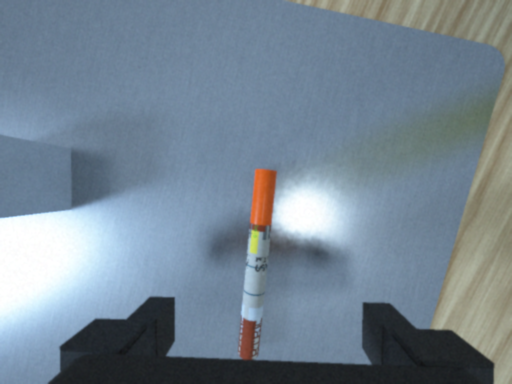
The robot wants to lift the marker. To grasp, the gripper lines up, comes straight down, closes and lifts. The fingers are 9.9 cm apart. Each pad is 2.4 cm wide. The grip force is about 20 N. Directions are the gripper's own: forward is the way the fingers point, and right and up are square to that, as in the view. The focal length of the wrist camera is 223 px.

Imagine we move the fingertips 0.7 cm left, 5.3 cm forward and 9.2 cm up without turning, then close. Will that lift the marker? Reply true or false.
true

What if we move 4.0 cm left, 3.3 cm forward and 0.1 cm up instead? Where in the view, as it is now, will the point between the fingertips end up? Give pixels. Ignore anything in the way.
(208, 288)

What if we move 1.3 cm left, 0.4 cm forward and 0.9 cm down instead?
(242, 332)
